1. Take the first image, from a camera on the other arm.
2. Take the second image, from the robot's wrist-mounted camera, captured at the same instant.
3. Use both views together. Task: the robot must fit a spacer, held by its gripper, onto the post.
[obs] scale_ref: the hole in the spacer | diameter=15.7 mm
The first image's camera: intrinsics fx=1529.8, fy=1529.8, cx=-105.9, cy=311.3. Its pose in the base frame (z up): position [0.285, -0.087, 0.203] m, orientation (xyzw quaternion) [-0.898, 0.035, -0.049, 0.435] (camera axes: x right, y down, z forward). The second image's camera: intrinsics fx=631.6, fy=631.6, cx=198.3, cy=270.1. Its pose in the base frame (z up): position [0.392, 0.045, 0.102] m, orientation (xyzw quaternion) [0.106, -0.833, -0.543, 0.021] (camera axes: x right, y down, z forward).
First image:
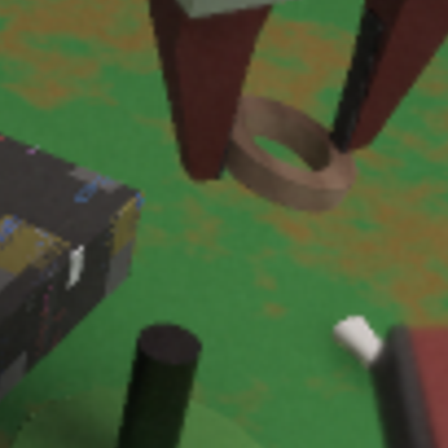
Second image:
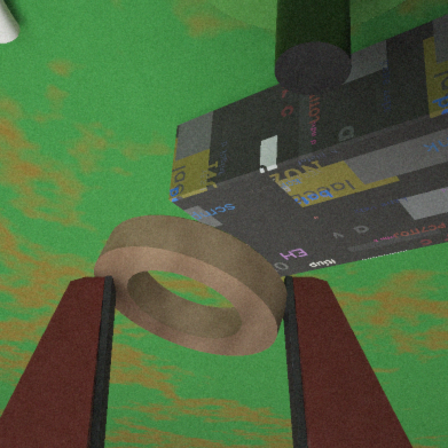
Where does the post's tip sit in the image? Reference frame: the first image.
[169, 342]
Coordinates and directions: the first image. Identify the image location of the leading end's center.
[274, 164]
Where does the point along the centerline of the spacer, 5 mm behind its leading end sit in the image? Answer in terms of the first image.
[288, 141]
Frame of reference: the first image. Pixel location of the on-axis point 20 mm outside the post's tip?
[189, 251]
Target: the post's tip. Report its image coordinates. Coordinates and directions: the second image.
[312, 70]
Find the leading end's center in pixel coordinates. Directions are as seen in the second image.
[196, 274]
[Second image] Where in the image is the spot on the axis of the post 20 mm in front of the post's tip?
[311, 184]
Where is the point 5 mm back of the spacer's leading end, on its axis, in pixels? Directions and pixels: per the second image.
[183, 306]
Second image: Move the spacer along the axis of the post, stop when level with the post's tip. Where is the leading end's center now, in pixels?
[214, 78]
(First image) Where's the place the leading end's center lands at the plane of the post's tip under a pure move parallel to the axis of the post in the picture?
[235, 320]
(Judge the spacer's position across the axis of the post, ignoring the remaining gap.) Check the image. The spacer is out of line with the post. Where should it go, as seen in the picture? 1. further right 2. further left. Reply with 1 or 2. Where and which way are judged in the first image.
2
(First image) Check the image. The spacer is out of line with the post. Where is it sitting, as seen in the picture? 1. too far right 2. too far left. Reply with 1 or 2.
1
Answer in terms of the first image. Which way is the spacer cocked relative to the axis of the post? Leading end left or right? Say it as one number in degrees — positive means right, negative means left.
-16
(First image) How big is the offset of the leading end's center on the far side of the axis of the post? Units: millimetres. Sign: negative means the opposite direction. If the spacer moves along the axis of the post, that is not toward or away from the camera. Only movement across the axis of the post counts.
10.8
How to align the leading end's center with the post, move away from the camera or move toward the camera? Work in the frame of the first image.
toward
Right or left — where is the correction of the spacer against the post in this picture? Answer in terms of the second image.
Right
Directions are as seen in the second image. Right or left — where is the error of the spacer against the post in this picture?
Left
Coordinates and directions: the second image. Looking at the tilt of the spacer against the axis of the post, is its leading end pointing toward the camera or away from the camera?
away
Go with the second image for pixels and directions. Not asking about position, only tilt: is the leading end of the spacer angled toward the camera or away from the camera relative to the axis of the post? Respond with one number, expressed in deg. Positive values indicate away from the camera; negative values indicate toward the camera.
8
